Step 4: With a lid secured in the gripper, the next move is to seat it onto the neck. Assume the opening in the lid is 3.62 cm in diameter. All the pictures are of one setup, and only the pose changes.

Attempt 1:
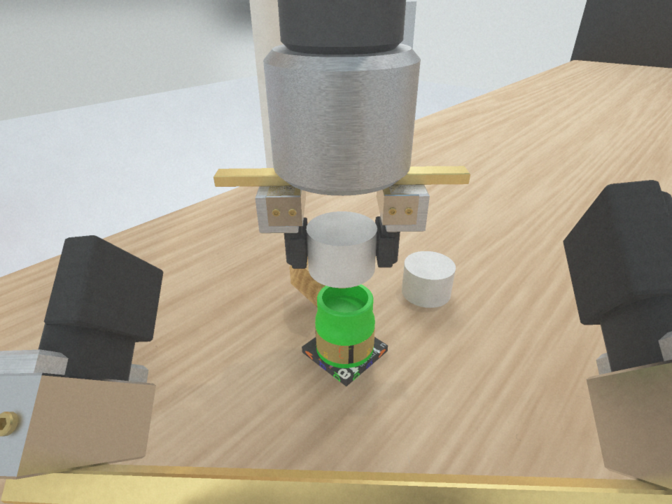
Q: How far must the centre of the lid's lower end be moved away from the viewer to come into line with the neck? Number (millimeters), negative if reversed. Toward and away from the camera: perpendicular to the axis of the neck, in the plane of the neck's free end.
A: +0.2

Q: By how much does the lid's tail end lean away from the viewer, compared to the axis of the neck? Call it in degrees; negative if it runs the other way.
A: 0

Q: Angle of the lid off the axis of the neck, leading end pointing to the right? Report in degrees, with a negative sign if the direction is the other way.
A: 0
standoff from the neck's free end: 22.2 mm

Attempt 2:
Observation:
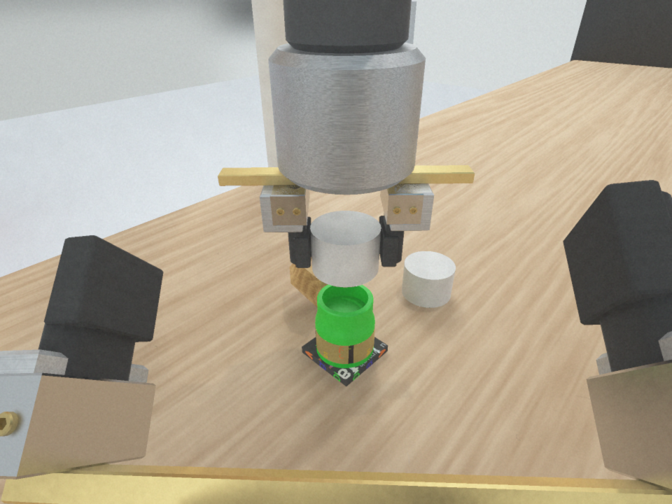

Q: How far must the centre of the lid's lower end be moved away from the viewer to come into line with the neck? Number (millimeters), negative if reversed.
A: 0.0

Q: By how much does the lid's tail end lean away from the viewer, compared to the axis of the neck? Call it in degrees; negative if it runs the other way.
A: 0

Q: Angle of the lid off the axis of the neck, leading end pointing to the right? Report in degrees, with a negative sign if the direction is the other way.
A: 0
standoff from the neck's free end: 22.6 mm

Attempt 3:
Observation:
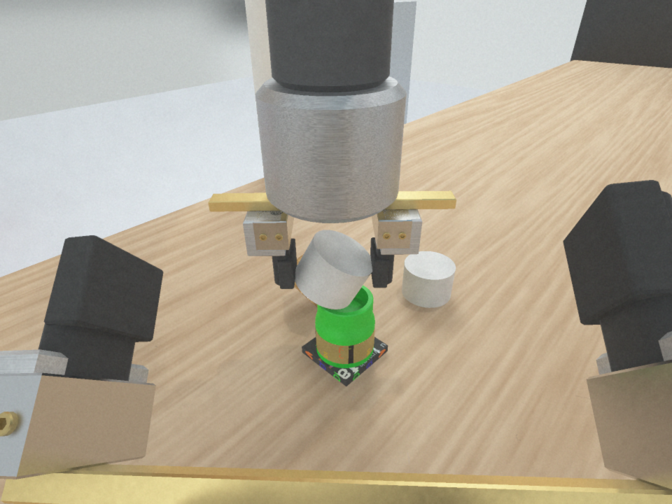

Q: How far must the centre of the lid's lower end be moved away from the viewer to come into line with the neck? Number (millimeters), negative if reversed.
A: 0.0

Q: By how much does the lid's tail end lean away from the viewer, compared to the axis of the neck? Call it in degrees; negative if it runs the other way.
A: -2

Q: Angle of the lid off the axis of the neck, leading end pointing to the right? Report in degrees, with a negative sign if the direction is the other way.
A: -27
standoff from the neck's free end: 9.6 mm

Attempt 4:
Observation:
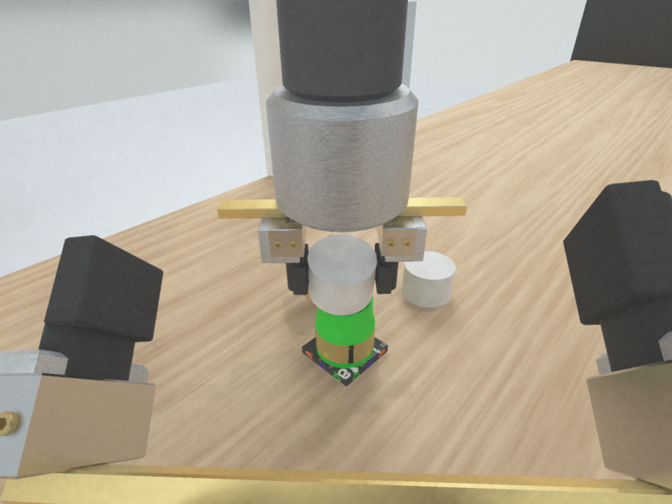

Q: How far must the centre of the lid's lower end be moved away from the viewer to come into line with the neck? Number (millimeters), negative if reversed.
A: +0.6

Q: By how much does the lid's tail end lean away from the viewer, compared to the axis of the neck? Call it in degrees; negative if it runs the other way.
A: -13

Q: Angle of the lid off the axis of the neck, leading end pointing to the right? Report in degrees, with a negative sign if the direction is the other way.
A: -2
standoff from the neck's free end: 6.7 mm

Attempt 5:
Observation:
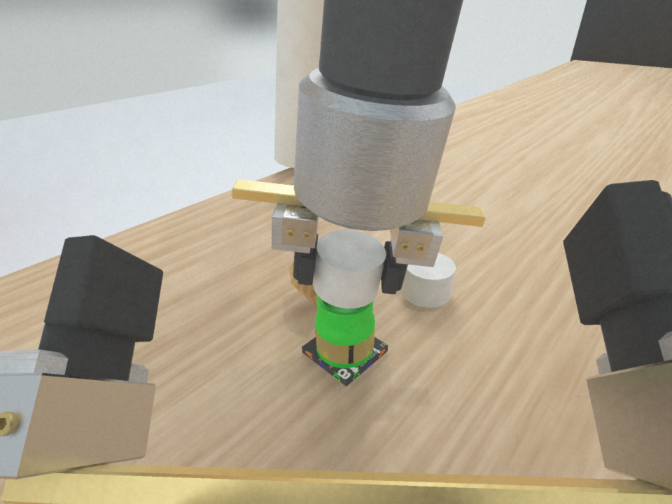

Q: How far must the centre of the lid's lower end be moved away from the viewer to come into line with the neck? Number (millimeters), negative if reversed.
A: +2.5

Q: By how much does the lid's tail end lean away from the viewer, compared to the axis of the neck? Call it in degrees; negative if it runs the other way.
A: -4

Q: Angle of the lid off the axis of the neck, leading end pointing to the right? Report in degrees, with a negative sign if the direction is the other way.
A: -7
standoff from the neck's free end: 10.8 mm

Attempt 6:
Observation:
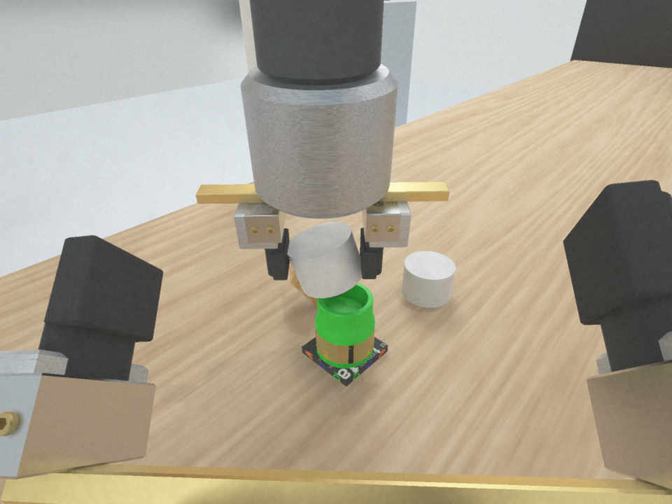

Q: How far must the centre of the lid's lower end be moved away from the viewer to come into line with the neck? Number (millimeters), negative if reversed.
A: -0.6

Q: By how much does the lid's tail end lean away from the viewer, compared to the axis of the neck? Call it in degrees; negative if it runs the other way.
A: +2

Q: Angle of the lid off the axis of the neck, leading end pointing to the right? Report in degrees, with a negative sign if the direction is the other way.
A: +17
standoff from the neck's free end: 14.7 mm

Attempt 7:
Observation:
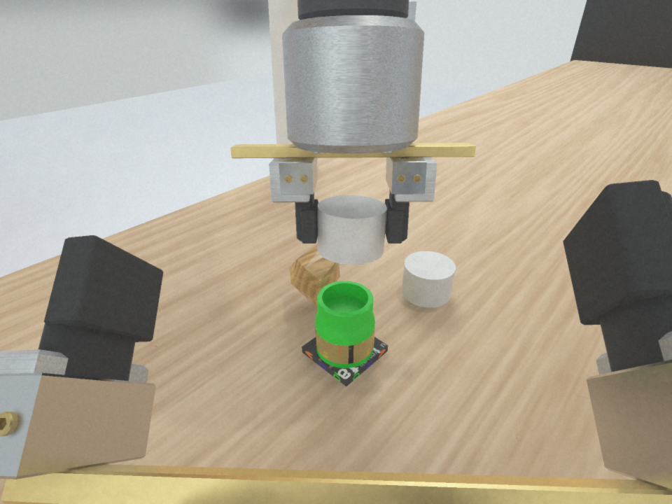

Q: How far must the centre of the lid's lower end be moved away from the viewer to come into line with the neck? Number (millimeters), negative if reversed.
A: -6.9

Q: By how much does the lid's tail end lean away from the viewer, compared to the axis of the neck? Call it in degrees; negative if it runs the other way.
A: +7

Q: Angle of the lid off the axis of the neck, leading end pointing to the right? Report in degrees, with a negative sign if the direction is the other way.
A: -1
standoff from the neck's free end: 30.6 mm

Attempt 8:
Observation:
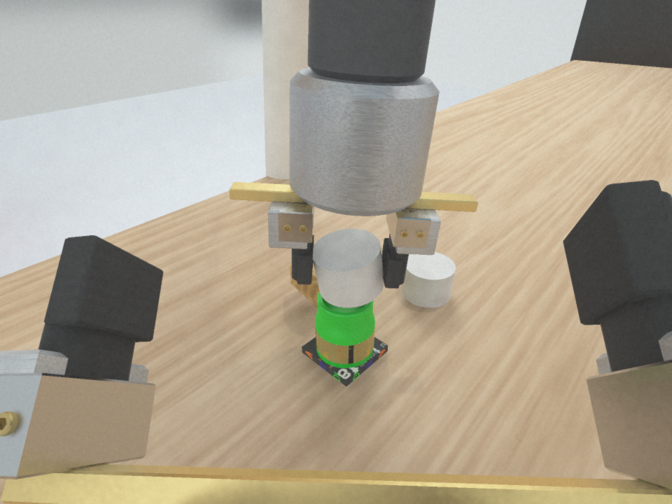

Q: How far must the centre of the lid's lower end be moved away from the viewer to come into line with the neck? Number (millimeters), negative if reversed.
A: +1.6

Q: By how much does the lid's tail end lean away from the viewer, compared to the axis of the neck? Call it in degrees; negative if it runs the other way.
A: -5

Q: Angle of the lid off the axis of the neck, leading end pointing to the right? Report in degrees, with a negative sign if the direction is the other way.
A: +7
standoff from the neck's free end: 11.2 mm
